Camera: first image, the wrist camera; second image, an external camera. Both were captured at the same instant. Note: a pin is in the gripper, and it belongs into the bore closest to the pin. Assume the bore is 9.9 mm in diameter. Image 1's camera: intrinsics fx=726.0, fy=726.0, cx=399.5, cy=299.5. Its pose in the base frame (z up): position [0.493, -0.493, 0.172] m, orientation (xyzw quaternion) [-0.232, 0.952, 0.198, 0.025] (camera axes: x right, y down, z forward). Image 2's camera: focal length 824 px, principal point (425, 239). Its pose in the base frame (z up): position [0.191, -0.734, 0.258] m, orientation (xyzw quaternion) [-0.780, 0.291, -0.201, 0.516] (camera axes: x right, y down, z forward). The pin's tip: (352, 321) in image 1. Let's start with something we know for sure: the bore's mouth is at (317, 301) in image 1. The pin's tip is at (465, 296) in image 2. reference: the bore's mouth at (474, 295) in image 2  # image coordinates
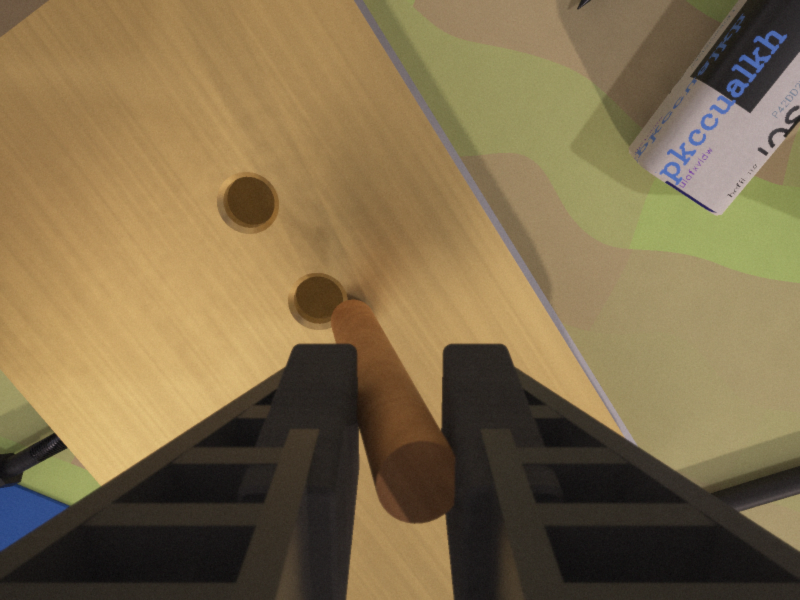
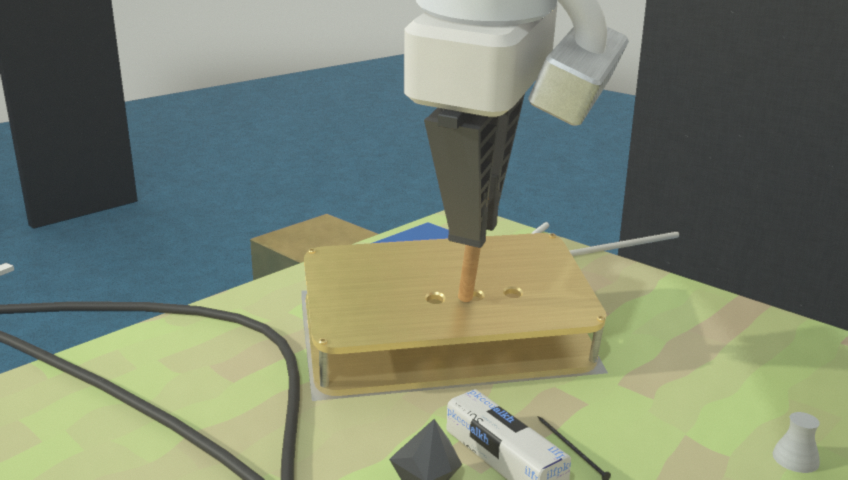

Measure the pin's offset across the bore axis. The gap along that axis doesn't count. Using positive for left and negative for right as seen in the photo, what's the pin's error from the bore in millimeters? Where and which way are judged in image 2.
+5.1 mm

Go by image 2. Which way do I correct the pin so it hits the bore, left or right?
right

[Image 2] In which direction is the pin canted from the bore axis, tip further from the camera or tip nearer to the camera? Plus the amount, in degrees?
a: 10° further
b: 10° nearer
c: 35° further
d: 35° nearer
a

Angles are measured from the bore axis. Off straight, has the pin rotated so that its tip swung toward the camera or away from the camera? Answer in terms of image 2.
Away from the camera

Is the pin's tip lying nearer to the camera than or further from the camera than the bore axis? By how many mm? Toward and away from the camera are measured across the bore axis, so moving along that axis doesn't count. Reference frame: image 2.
5.8 mm nearer

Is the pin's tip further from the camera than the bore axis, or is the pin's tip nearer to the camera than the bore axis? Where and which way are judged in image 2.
Nearer

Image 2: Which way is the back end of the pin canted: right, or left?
It's canted right.

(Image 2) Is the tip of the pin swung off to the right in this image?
No.
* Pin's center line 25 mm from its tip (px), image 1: (366, 353)
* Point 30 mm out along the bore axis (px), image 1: (297, 355)
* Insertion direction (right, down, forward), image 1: [0.00, -0.28, 0.96]
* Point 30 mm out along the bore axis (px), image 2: (478, 252)
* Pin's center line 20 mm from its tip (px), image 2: (469, 272)
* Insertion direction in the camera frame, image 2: [-0.04, 0.84, 0.53]
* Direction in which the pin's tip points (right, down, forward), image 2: [-0.07, 0.74, 0.67]
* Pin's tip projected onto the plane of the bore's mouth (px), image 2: (465, 300)
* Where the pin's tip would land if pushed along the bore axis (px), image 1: (353, 317)

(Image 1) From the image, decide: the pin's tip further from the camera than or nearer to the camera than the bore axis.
Further

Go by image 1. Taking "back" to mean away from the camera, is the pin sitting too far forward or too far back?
too far back

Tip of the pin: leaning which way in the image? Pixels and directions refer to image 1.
Left

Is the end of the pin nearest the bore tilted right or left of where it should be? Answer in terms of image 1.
left
